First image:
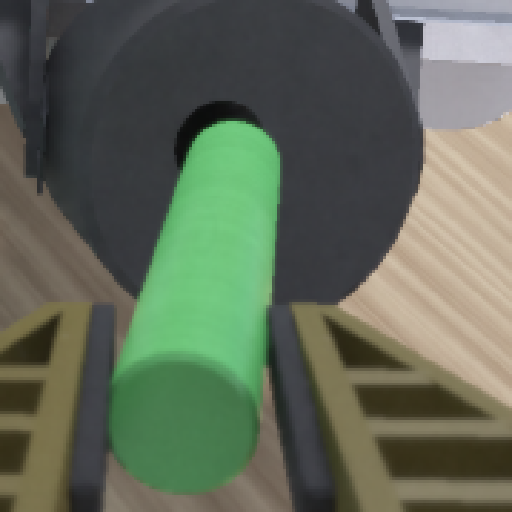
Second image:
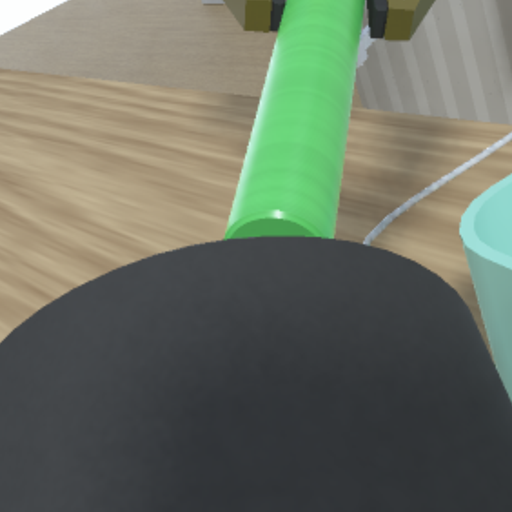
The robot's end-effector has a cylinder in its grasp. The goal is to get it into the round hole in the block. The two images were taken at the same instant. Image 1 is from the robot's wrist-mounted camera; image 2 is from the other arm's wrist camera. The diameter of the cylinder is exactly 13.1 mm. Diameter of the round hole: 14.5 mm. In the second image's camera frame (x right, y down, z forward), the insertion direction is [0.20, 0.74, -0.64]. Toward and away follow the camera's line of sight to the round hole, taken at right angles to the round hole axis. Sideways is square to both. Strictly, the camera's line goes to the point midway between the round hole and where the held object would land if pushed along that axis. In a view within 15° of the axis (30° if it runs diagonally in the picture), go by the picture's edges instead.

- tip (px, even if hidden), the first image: [233, 166]
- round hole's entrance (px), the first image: [220, 147]
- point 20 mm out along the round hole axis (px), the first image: [262, 172]
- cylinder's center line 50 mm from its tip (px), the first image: [207, 295]
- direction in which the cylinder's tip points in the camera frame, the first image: [0.15, -0.30, 0.94]
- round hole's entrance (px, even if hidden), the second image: [279, 382]
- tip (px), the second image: [275, 256]
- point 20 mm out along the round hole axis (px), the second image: [243, 247]
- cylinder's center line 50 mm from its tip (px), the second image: [317, 47]
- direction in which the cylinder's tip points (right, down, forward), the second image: [-0.14, 0.68, -0.72]
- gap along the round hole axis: 17.5 mm
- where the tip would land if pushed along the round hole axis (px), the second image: [310, 375]
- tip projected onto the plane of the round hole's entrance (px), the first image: [199, 145]
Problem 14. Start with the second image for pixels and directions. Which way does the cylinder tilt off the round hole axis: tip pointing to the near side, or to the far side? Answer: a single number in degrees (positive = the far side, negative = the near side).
-10
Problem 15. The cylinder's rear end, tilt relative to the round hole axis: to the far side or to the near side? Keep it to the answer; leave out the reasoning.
far side
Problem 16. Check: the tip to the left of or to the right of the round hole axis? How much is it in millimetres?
right, 3.4 mm
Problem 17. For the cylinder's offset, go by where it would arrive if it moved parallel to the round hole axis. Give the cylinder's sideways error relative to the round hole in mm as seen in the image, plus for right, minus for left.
+3.4 mm
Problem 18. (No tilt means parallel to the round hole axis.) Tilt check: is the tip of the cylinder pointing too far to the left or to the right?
left
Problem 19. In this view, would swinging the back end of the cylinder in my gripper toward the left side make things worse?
No
